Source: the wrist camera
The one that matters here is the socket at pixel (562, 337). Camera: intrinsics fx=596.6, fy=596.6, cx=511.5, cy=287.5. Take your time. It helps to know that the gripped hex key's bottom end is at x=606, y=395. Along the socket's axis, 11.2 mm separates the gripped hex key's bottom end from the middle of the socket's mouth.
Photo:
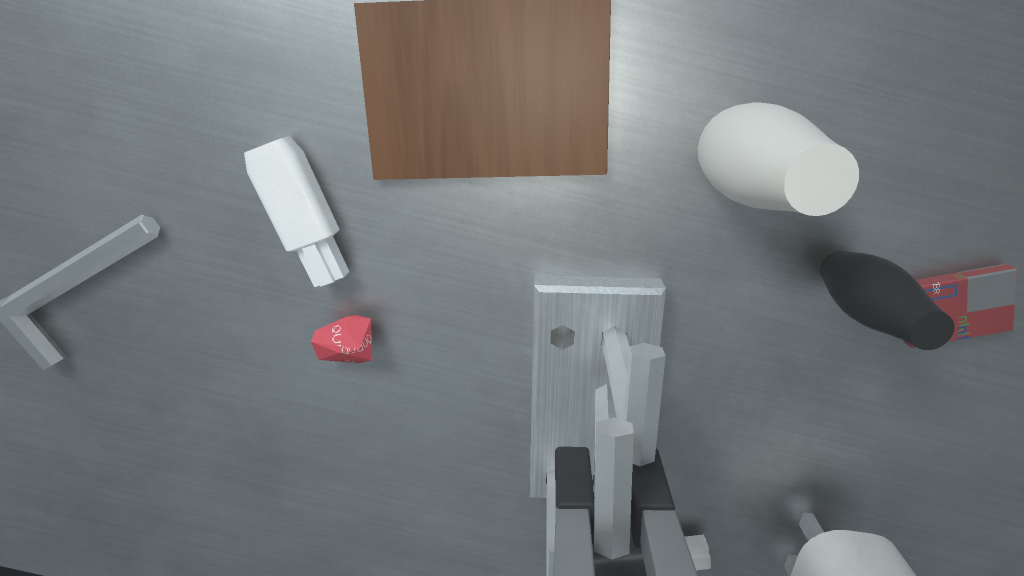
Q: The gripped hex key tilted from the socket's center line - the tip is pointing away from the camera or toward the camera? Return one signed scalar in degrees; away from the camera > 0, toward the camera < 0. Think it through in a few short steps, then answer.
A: If it were straight, the gripped hex key would be seen about 31° from end-on
It's seen about 24° from end-on
Its tail end leans 31 - 24 = 7° toward the camera, so its tip points away from the camera
Answer: 7

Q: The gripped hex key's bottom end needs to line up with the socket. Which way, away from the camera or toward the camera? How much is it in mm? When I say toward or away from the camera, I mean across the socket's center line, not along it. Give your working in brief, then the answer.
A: Tip at x=606, y=395, socket at x=562, y=337
Gap along the axis ≈ 11.2 mm
Pushed straight in, it lands at x=603, y=379
Its miss has a component of 46.7 px away from the camera
Scale that way ≈ 2.53 px/mm
Offset = 46.7 / 2.53 = 18.5 mm
Answer: Toward, 18.5 mm

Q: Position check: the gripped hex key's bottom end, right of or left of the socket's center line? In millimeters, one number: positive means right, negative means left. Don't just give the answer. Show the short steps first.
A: Tip at x=606, y=395, socket at x=562, y=337
Gap along the axis ≈ 11.2 mm
Pushed straight in, it lands at x=603, y=379
Its miss has a component of 35.7 px right
Scale that way ≈ 2.83 px/mm
Offset = 35.7 / 2.83 = 12.6 mm
Answer: 12.6

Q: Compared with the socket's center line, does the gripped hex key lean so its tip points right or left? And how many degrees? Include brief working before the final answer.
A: Tip at x=606, y=395
50 mm back along its center line: x=609, y=475
If it were straight, that would be at x=624, y=492
The difference has a component of 12.6 px left
At about 3.85 px/mm, that's 12.6 / 3.85 = 3.3 mm
Its tail end leans asin(3.3 / 50) = 4° that way, so its tip points right
Answer: Right, 4°
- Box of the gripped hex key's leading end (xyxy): [596, 385, 616, 405]
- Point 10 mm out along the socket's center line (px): x=563, y=349
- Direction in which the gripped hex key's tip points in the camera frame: [0.14, -0.24, 0.96]
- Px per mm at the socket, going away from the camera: 2.6
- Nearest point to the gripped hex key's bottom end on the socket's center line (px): x=563, y=351
